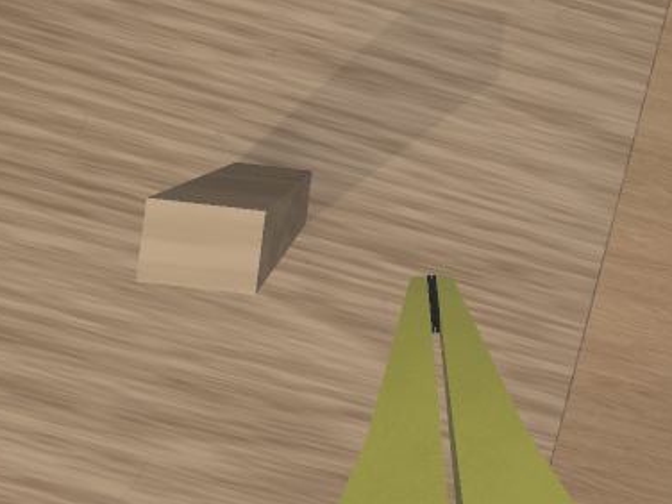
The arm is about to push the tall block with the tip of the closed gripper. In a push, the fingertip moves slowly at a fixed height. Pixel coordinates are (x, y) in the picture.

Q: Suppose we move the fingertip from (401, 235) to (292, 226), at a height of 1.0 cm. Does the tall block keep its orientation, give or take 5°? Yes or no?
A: No
